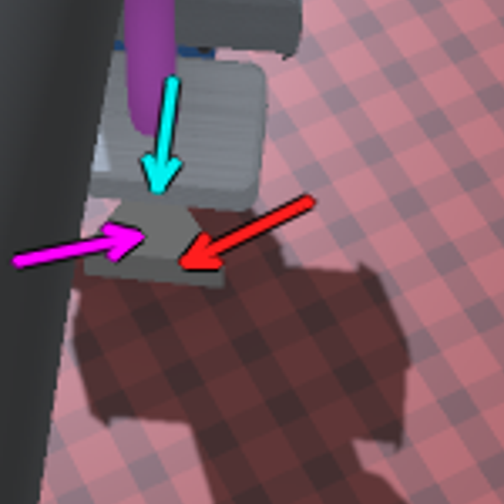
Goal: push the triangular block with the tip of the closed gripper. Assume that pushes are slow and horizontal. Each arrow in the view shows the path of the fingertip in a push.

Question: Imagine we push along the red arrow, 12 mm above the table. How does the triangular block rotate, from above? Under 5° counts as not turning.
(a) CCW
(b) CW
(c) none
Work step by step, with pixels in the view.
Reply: The push goes from [308, 201] to [186, 262].
In the view, it goes mostly left.
The center of mass is at [154, 236]. Projected to the push's height, it's at [153, 230].
The push's line passes below the center of mass.
Pushing left, below the center of mass, turns it clockwise.
Answer: b
